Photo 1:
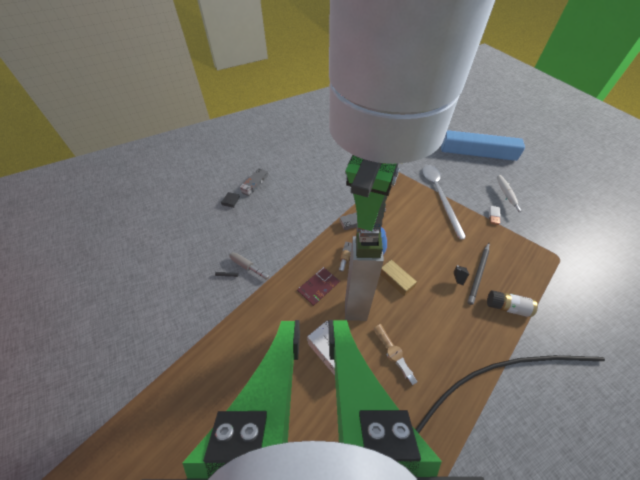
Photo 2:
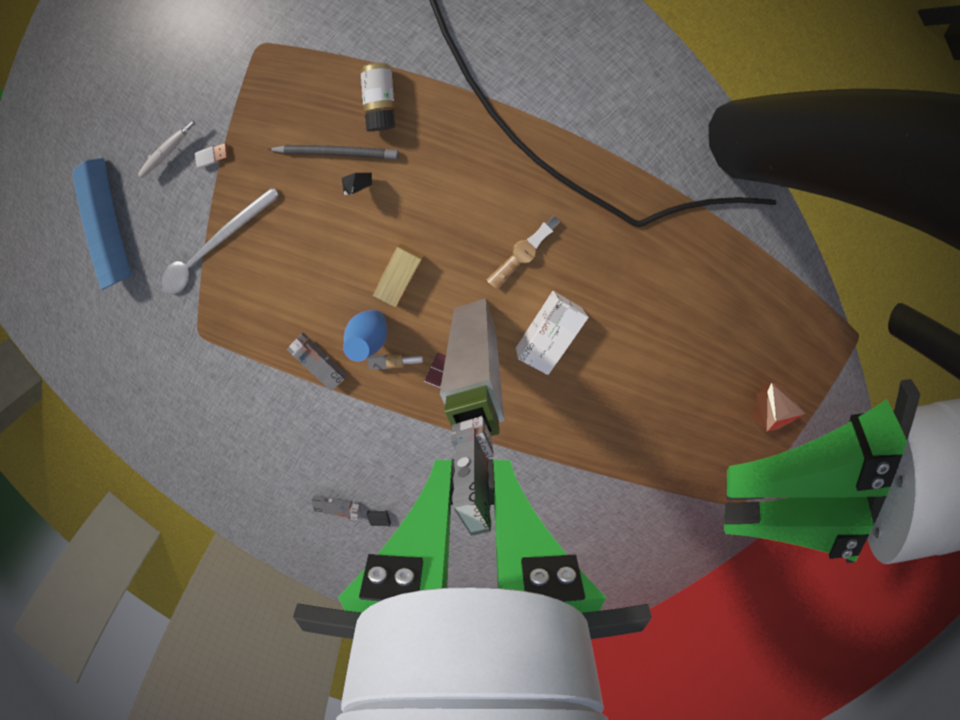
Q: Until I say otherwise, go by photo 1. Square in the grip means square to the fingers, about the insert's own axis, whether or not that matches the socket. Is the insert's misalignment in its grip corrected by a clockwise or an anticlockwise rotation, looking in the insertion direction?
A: Clockwise
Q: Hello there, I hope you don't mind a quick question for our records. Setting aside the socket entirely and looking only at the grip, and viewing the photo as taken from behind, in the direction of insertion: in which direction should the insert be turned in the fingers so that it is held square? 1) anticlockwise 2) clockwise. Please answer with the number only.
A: 2
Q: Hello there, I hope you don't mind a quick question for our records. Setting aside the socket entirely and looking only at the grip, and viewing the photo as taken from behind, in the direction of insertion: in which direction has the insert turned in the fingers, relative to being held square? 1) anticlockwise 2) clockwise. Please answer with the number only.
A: 1
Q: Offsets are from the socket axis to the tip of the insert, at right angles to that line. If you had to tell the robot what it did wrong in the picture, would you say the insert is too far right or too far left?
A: I'd say it's too far left.
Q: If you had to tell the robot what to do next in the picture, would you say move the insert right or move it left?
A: I'd say move it right.
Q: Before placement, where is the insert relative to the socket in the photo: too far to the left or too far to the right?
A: It's too far to the left.
